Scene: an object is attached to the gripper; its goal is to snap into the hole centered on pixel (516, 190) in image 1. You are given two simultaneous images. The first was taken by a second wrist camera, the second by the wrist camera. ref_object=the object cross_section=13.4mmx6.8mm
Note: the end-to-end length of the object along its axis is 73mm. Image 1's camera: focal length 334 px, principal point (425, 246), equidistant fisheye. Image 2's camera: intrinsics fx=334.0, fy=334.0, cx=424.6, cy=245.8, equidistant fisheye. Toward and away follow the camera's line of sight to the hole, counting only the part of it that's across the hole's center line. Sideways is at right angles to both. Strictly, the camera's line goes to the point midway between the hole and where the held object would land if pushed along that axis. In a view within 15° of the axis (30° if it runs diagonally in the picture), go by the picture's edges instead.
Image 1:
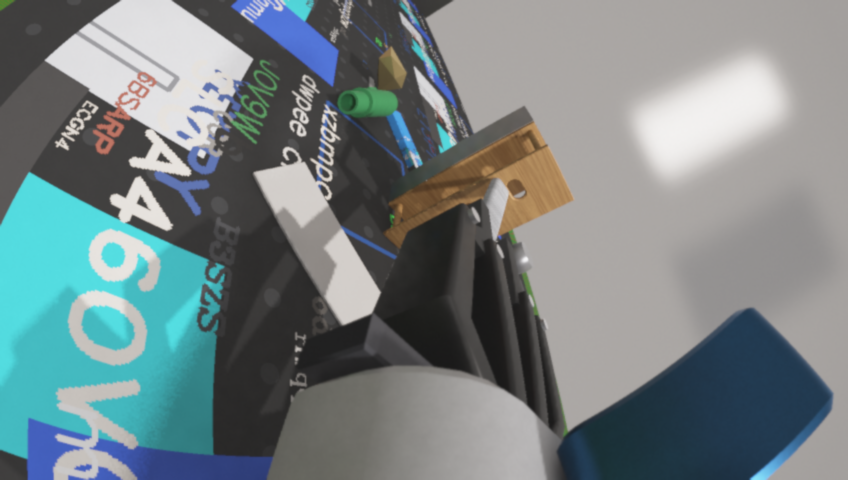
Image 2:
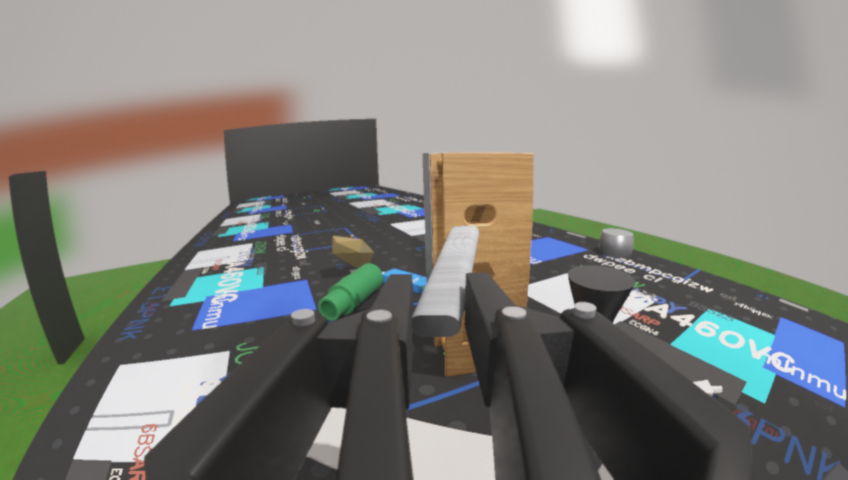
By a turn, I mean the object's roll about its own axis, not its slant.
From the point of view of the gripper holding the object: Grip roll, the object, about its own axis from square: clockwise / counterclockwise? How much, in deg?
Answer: 7° counterclockwise
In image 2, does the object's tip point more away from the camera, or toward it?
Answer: away
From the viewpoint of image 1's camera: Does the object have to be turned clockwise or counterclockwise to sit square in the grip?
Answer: clockwise
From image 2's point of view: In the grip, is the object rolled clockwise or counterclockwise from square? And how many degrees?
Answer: 7° counterclockwise
